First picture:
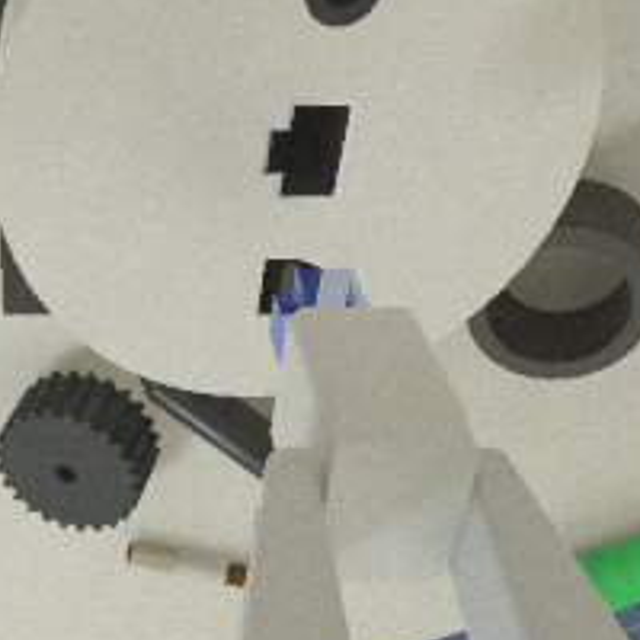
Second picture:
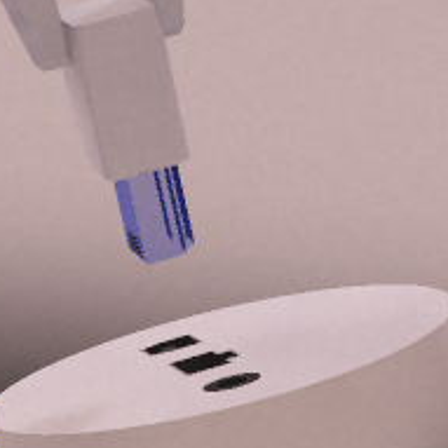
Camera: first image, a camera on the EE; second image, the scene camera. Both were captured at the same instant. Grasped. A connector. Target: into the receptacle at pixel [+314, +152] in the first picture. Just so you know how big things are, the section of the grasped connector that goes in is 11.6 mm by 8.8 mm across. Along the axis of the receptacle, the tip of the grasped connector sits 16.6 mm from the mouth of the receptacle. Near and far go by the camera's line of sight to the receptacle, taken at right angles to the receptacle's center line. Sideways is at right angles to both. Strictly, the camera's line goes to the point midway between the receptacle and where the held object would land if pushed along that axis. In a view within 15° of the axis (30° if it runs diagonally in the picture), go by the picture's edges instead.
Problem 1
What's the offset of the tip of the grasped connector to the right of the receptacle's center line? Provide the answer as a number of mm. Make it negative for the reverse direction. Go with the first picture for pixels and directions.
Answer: -5
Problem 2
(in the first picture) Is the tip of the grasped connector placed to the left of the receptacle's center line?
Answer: yes
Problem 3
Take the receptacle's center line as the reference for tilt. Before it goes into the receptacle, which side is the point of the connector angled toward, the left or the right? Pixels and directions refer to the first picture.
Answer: It's angled toward the left.
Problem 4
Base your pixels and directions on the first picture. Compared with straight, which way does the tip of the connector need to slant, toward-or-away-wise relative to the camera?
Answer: Toward the camera
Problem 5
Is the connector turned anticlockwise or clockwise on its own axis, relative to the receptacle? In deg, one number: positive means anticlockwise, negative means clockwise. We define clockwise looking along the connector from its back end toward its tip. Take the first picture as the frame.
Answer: 0.0
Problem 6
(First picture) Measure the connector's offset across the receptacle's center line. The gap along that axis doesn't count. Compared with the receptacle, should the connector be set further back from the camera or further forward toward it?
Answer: Further forward
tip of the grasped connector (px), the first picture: (316, 312)
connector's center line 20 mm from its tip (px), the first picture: (349, 400)
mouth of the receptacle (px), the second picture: (200, 363)
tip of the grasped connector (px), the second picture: (158, 251)
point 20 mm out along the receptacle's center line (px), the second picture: (168, 239)
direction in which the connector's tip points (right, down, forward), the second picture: [0.24, 0.93, 0.28]
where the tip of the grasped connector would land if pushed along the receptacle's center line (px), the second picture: (183, 351)
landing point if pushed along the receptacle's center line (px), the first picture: (296, 239)
